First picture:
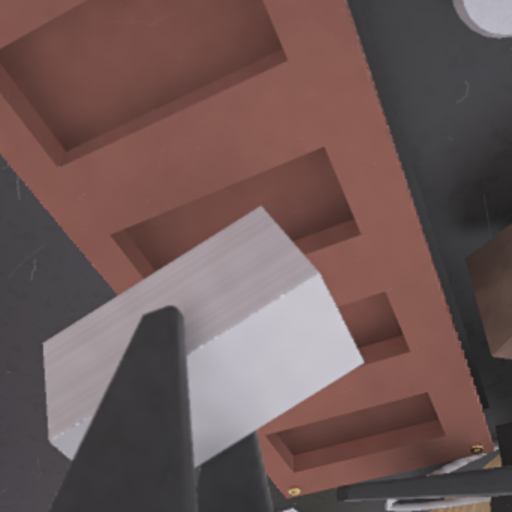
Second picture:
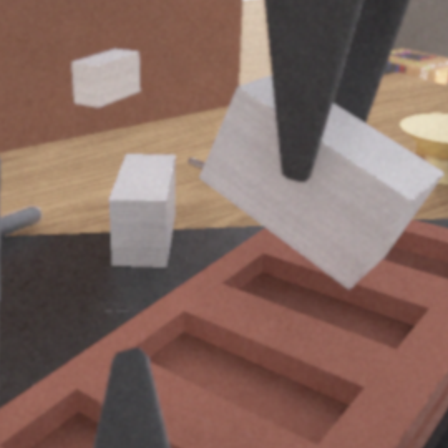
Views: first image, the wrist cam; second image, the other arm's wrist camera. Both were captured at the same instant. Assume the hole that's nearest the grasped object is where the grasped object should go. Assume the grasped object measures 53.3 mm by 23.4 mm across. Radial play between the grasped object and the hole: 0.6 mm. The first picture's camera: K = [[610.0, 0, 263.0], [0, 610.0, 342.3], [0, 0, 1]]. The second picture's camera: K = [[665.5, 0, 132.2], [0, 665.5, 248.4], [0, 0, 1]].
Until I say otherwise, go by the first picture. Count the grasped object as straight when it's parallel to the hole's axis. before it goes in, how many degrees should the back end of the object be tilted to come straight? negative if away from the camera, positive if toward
-14°
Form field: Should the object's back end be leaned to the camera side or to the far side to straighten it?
The back end should be leaned 14° to the far side.
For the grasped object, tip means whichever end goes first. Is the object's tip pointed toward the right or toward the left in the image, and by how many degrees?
Toward the left, 17°
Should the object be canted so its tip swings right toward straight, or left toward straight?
Right
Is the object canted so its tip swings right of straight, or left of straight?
Left
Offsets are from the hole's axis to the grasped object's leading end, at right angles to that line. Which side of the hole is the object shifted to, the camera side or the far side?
The far side, 6.9 mm.
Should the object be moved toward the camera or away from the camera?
toward the camera
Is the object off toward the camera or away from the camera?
away from the camera
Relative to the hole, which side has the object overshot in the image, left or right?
Left
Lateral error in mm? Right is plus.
-10.3 mm
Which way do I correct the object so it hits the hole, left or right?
right
